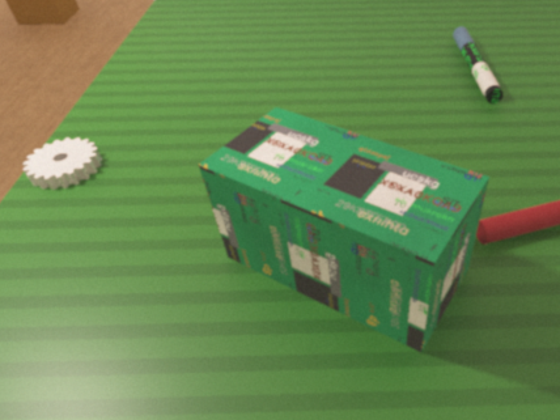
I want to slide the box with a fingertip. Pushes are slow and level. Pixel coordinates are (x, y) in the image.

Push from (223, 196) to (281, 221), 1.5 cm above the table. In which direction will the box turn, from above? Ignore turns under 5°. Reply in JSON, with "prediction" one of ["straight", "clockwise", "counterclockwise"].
{"prediction": "straight"}
